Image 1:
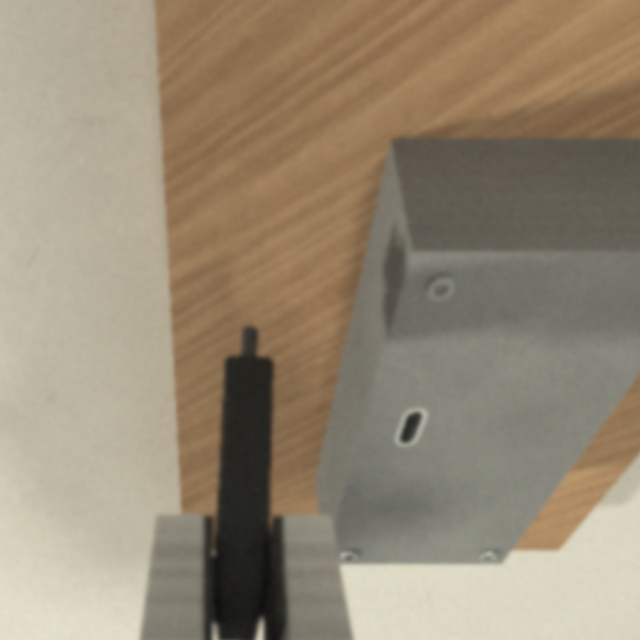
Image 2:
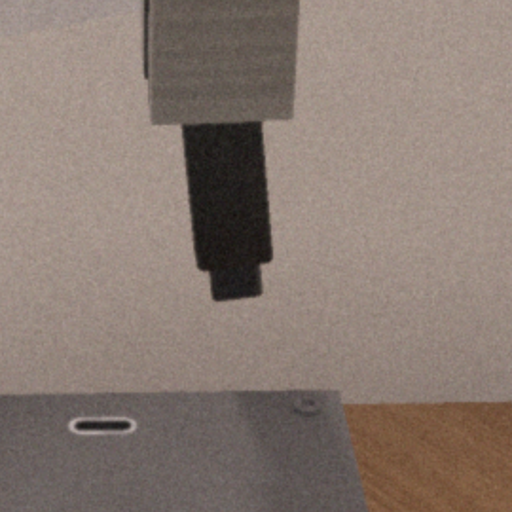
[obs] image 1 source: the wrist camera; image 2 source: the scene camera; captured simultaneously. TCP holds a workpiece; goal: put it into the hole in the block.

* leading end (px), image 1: x=249, y=342
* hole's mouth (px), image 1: x=410, y=427
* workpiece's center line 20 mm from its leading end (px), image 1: x=244, y=453
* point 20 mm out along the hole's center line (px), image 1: x=425, y=516
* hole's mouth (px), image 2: x=102, y=425
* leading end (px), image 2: x=237, y=296
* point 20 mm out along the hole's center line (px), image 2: x=106, y=312
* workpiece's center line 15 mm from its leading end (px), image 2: x=229, y=212
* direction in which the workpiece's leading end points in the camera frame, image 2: [0.15, 0.83, 0.53]
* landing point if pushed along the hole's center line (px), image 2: x=236, y=314
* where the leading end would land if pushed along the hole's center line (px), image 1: x=248, y=327
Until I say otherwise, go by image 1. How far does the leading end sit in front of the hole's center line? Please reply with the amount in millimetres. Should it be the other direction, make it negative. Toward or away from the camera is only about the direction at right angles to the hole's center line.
+30.1
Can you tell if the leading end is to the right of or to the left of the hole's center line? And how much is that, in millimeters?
25.3 mm left
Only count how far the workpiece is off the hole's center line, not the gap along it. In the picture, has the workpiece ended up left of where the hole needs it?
Yes
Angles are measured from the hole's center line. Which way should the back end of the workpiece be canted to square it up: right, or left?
It should be canted right.
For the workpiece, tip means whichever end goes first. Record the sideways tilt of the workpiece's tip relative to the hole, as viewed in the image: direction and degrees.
Right, 5°
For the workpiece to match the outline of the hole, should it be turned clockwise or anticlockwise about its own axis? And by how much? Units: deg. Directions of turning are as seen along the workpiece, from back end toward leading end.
0°
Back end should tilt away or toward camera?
toward
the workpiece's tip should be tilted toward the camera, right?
no
